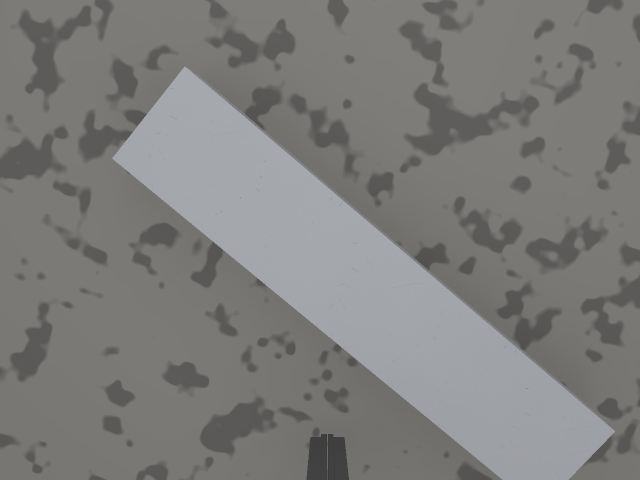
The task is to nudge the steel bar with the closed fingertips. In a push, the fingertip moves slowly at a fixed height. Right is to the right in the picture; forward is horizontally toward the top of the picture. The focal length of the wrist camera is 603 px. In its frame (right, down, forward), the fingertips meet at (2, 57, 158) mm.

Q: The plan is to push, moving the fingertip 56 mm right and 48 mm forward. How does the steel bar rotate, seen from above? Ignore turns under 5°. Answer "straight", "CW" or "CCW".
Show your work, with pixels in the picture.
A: The push goes from (327, 456) to (551, 276).
In the picture, it goes mostly right.
The center of mass is at (368, 291).
The push's line passes below the center of mass.
Pushing right, below the center of mass, turns it counterclockwise.
Answer: CCW

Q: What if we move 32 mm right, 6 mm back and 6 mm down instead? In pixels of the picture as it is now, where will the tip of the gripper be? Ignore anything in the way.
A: (445, 469)
